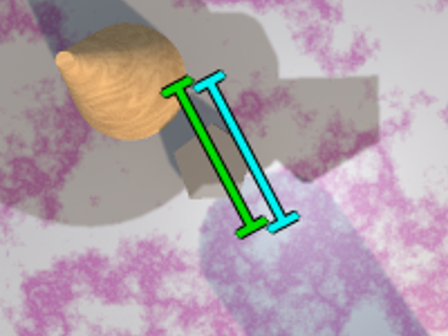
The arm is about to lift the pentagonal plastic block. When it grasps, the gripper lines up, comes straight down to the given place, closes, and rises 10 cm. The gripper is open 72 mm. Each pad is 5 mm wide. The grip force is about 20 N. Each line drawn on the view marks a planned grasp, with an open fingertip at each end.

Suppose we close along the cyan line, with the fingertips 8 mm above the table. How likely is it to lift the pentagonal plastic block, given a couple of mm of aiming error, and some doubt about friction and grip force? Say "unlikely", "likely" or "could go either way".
unlikely
